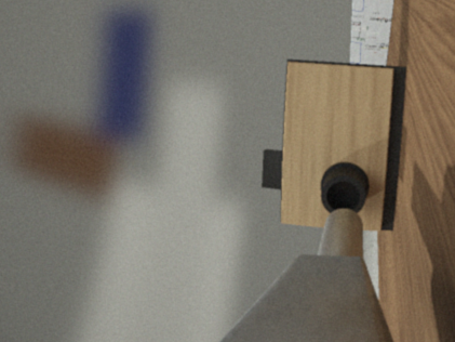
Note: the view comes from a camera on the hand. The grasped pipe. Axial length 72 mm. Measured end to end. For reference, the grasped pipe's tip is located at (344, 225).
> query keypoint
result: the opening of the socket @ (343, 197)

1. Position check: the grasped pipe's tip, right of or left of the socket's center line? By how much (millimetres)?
right, 2.0 mm
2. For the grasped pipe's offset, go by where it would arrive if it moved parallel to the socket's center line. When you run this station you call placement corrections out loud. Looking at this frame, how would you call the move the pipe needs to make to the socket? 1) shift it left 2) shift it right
1
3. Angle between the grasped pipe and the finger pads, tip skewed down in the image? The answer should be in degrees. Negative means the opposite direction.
0
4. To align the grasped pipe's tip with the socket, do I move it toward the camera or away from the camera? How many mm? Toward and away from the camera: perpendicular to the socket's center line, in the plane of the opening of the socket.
toward, 2.1 mm
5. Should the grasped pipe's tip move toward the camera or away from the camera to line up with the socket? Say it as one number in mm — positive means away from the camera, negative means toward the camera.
-2.1
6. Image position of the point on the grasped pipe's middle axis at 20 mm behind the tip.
(341, 247)
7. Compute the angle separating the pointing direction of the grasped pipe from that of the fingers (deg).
0 degrees
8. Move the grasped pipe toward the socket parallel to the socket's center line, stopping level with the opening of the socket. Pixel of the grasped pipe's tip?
(346, 201)
